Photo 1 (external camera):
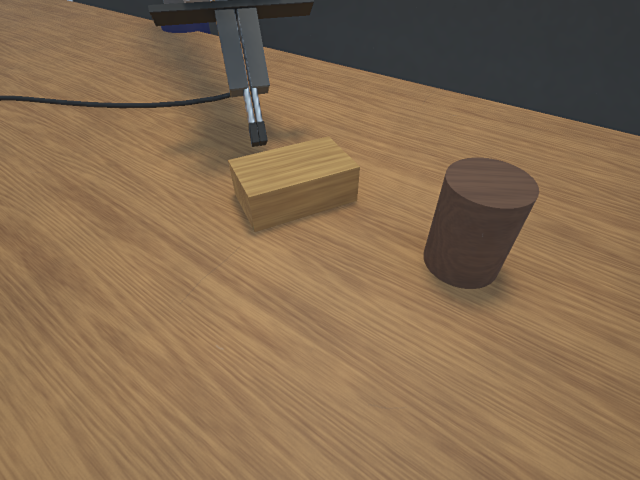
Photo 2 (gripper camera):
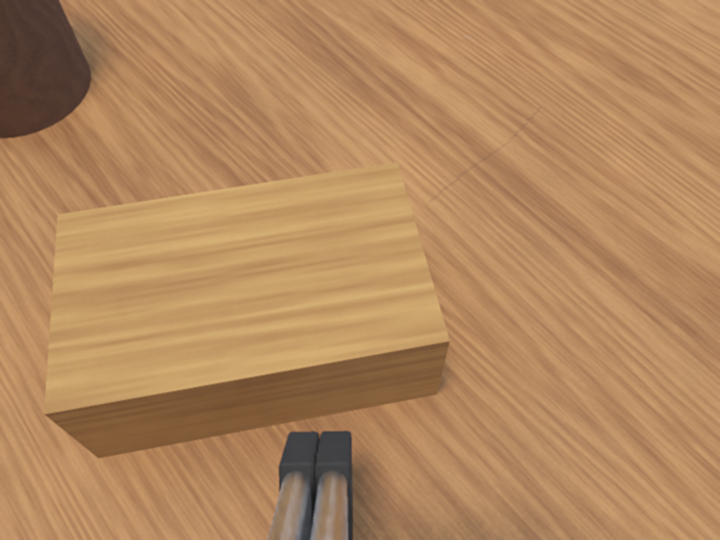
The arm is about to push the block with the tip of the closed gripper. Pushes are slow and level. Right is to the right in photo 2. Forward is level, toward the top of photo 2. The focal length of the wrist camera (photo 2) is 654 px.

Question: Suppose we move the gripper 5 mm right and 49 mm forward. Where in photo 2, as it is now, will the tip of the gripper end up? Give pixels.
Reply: [348, 281]

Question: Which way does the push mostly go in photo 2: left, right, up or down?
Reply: up

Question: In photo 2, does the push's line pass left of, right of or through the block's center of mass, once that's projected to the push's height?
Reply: Right of it

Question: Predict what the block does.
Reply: It slides, and turns counterclockwise by about 30° (seen from above).

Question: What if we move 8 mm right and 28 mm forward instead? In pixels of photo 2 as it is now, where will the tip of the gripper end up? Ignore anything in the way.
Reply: [358, 356]

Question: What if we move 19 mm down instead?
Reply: [326, 498]

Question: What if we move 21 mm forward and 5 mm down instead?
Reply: [325, 394]

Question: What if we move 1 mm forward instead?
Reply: [321, 472]

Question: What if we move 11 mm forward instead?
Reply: [322, 429]
